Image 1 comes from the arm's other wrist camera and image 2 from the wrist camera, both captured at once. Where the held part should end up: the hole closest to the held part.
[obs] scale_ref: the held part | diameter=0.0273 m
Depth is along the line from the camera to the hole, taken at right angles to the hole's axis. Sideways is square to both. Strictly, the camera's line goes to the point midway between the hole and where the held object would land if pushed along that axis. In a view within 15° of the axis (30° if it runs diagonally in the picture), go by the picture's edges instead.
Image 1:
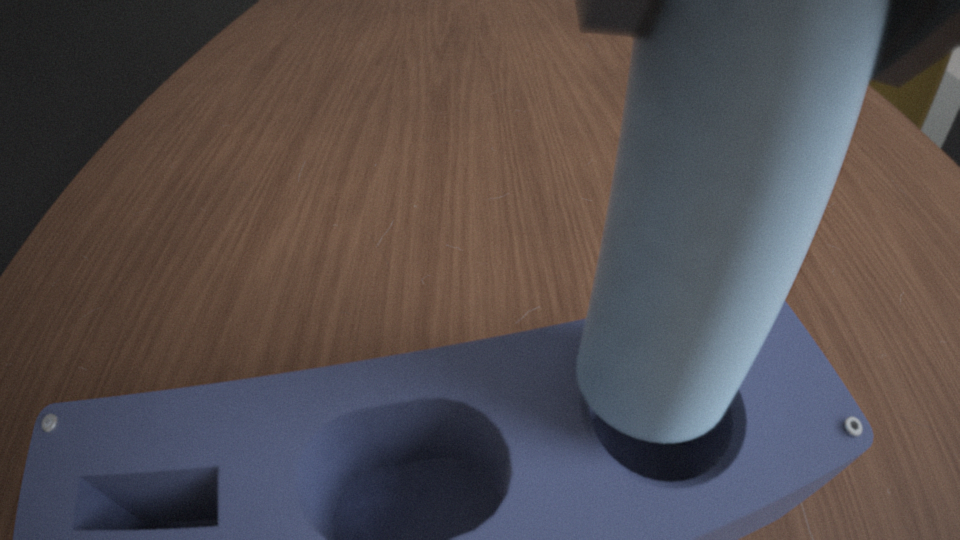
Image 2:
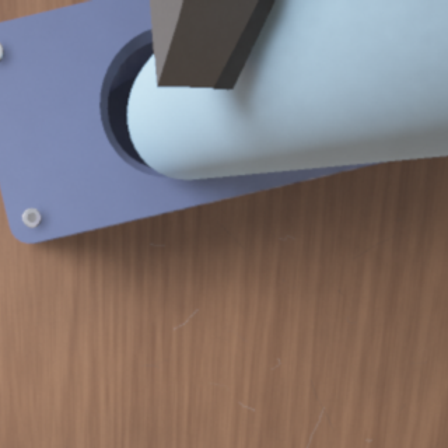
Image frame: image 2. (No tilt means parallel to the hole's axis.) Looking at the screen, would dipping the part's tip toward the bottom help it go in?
Yes

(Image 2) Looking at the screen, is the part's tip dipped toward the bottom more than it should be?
No

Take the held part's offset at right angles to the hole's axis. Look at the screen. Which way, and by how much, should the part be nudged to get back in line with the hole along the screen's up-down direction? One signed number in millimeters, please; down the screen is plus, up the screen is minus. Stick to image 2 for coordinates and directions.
-3.2 mm

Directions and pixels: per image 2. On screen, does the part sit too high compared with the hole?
No

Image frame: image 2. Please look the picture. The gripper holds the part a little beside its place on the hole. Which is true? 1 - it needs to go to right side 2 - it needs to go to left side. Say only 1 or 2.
2

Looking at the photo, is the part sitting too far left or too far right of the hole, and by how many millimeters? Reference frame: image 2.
Too far right, 3.3 mm
